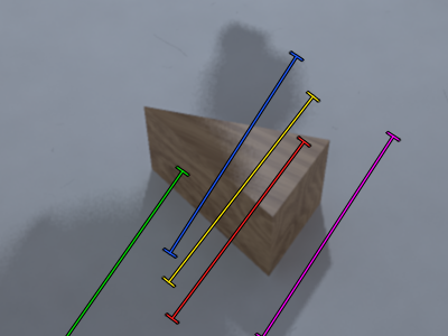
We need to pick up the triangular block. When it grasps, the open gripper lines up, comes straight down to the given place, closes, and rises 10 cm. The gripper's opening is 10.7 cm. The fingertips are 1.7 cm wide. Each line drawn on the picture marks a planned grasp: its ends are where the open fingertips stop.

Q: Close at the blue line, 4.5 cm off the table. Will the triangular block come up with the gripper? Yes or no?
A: No
